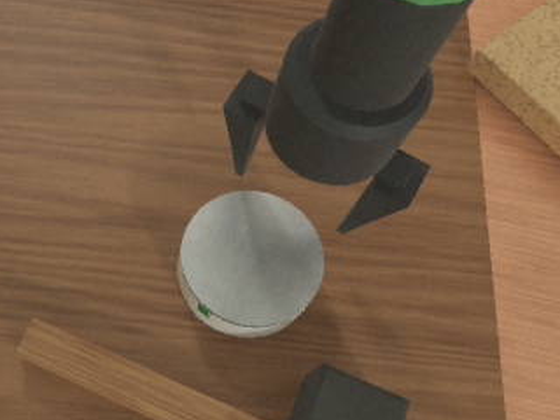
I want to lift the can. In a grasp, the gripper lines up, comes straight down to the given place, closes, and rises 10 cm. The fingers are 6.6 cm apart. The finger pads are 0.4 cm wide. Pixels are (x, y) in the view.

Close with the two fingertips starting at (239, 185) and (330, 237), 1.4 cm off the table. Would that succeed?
No.
